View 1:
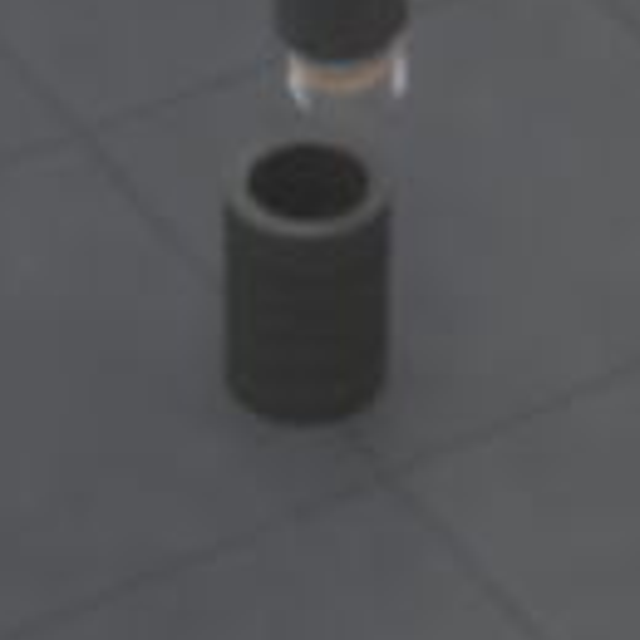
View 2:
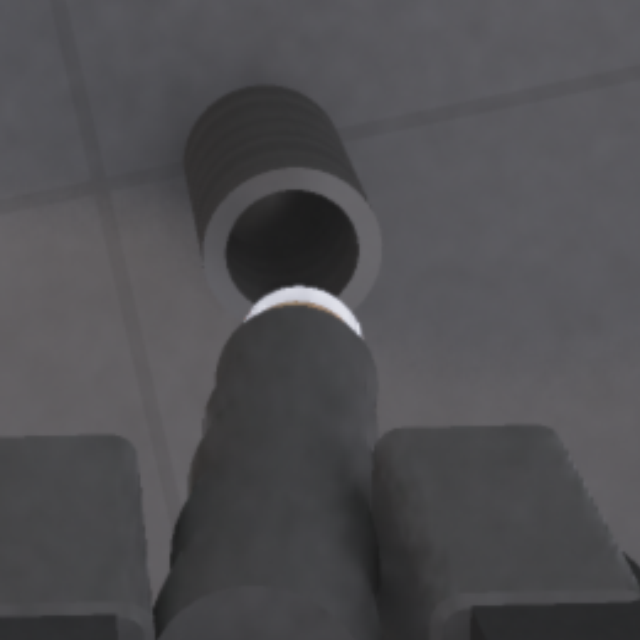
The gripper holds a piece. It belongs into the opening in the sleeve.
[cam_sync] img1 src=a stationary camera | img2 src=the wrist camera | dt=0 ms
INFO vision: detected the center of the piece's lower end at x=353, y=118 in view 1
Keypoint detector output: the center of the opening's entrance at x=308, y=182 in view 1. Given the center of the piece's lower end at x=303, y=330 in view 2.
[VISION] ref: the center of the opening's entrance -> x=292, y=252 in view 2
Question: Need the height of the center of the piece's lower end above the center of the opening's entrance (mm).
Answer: 5.8 mm
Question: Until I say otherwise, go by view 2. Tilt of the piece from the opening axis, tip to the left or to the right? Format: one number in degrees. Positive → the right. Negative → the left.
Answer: 6
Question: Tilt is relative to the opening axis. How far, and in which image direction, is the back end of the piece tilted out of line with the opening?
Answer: 6° to the left
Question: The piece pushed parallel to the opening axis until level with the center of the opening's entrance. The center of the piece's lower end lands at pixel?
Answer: x=293, y=299
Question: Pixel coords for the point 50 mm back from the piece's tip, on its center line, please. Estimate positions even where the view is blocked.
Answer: x=271, y=590
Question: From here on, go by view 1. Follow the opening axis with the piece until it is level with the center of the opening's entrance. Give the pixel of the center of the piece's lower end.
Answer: x=352, y=170
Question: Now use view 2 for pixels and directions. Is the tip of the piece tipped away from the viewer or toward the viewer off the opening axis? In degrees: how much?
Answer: Away, 12 deg
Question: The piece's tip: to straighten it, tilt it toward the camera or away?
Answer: Toward, by 12°.
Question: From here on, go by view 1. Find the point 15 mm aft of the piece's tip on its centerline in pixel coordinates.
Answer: x=339, y=4
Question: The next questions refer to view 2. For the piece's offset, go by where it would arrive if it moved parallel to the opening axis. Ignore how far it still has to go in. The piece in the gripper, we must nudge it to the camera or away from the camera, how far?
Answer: To the camera, 4.0 mm.
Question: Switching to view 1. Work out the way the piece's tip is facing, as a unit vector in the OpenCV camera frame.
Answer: [0.03, 0.73, 0.68]
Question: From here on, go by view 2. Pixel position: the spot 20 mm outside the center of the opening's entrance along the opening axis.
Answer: x=327, y=363
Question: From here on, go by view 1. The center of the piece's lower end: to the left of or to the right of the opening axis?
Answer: Right
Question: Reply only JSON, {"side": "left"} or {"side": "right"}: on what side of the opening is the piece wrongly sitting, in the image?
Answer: {"side": "right"}
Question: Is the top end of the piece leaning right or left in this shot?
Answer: Left.
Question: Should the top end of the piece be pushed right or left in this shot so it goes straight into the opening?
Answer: Right.
